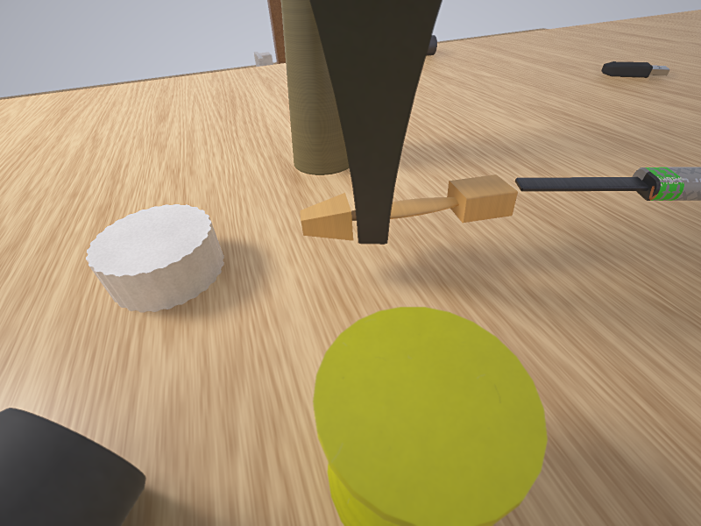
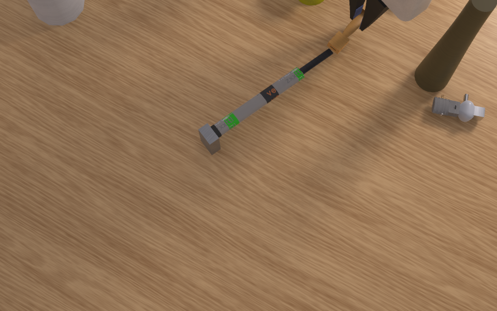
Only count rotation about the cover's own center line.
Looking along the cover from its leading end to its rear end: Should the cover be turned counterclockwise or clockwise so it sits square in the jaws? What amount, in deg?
5° counterclockwise
